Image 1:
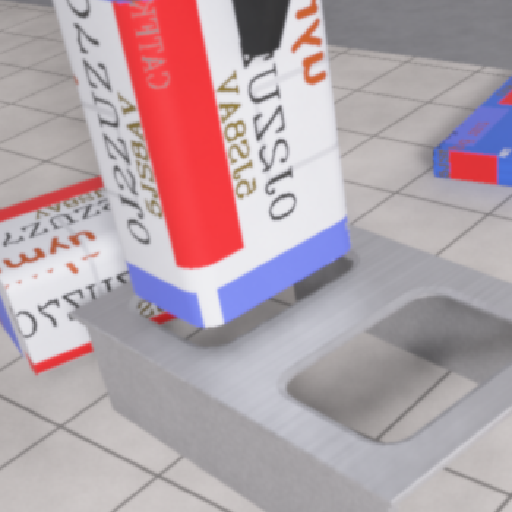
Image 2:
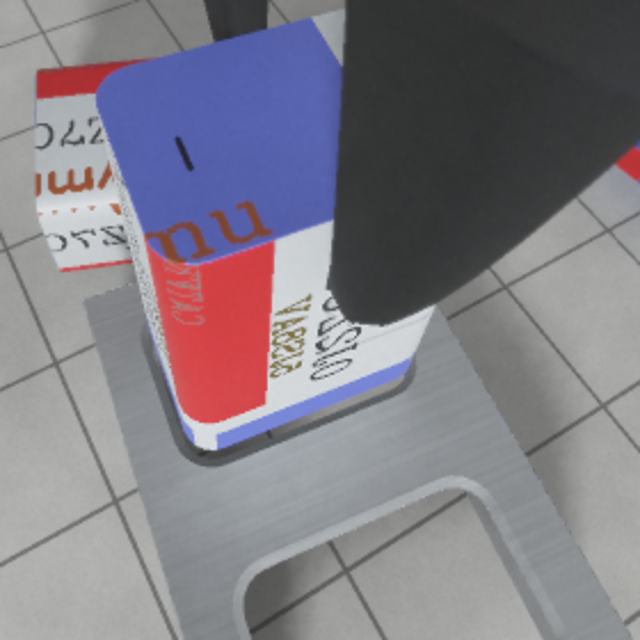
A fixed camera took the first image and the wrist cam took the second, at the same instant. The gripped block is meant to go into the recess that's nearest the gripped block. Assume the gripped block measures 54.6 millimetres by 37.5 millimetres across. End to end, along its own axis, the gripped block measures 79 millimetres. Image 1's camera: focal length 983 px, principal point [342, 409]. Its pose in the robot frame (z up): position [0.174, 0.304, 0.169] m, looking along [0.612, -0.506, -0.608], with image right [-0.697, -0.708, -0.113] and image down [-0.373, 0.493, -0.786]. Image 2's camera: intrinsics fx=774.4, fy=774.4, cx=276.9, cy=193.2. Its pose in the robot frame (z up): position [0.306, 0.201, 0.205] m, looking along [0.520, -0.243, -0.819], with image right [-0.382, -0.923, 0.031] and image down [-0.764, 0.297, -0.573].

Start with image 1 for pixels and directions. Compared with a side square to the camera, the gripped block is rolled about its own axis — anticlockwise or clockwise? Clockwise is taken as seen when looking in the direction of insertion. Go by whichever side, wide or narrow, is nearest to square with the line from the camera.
Anticlockwise

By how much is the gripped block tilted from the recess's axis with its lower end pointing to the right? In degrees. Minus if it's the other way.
-0.1
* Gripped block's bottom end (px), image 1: [243, 266]
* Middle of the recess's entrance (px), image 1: [245, 281]
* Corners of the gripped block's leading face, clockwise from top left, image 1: [124, 288], [272, 211], [360, 245], [208, 333]
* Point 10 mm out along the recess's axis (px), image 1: [239, 249]
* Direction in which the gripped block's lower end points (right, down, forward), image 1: [0.11, 0.79, 0.61]
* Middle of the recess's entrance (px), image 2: [277, 346]
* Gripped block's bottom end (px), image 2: [279, 339]
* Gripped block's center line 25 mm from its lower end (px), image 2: [283, 288]
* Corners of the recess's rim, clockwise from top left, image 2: [141, 317], [348, 245], [419, 377], [193, 468]
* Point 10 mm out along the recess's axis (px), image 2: [279, 328]
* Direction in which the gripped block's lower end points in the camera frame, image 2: [-0.03, 0.57, 0.82]
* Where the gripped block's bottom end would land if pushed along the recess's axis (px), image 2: [278, 347]
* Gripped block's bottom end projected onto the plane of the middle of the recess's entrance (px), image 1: [246, 281]
